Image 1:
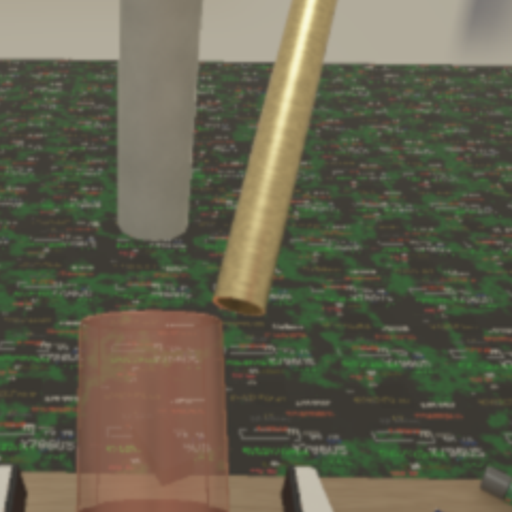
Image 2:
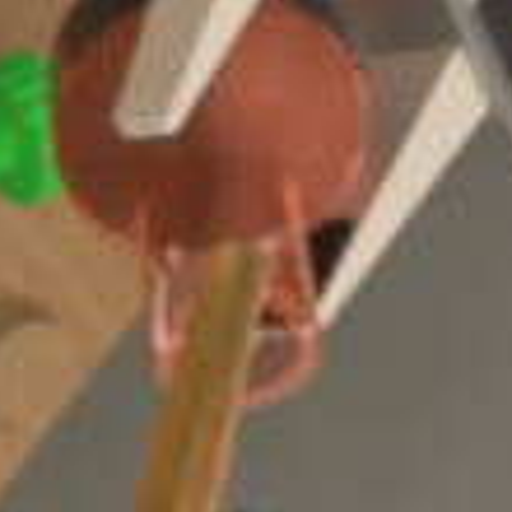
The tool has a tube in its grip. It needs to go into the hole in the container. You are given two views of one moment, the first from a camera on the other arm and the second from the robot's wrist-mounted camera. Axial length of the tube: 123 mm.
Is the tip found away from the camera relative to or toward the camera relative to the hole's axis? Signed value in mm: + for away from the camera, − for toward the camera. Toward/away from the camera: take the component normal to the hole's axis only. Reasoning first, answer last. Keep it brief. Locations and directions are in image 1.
Image 1: tip at (238, 305), hole at (150, 321)
Image 2: tip at (234, 271), hole at (234, 351)
Let g be the gap along the axis, d the offset away from image 1's camera, and s the offset to the right in image 1
s ≈ 15.0 mm
In image 1 it looks 2.5 mm out along the axis: 0.99 g - 0.14 d + 0.01 s = 2.5
In image 2 it looks 1.4 mm across the axis (right is positive): -0.95 d - 0.32 s = 1.4
Solving: g = 1.5 mm, d = -6.5 mm
Answer: -6.5

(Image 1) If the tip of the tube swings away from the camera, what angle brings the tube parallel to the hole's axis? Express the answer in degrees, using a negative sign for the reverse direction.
6

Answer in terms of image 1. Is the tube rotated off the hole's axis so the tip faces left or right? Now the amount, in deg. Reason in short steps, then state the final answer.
Tip at (238, 305)
50 mm back along its center line: (300, 58)
If it were straight, that would be at (225, 38)
The difference has a component of 76.0 px right
At about 5.42 px/mm, that's 76.0 / 5.42 = 14.0 mm
Its back end leans asin(14.0 / 50) = 16° that way, so its tip points left
Answer: left, 16°

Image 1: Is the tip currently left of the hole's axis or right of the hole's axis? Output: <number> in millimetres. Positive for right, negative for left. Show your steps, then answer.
Tip at (238, 305), hole at (150, 321)
Gap along the axis ≈ 1.4 mm
Pushed straight in, it lands at (239, 314)
Its miss has a component of 88.7 px right
Scale that way ≈ 5.92 px/mm
Offset = 88.7 / 5.92 = 15.0 mm
Answer: 15.0
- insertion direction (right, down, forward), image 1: [0.00, 0.96, -0.27]
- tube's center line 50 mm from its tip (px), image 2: (178, 492)
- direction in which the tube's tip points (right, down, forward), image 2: [0.26, -0.52, 0.81]
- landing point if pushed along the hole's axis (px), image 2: (233, 264)

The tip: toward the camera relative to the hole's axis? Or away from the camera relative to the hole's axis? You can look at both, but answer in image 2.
toward

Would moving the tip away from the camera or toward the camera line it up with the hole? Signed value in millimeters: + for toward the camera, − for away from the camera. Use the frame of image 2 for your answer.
-16.3
